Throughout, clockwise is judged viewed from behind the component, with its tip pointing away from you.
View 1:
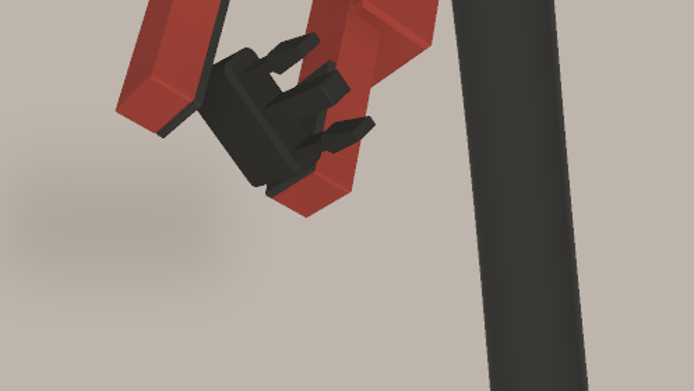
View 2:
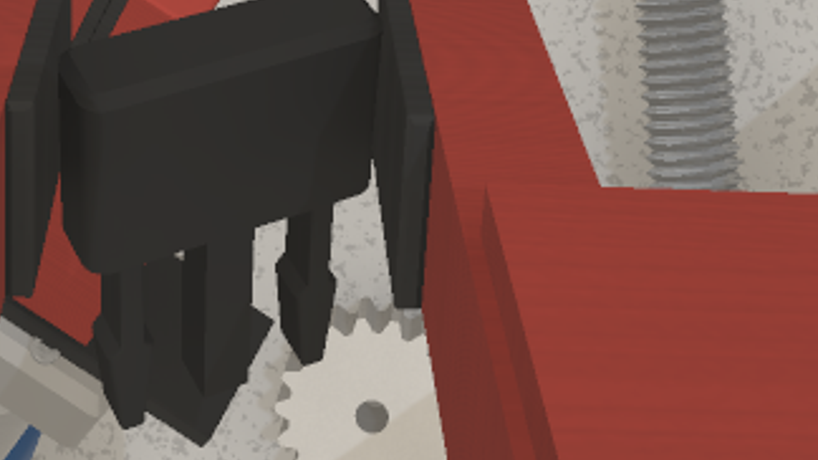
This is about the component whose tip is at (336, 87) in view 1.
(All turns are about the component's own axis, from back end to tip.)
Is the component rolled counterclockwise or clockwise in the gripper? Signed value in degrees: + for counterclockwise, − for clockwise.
26
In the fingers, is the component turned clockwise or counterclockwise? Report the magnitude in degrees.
26 degrees counterclockwise
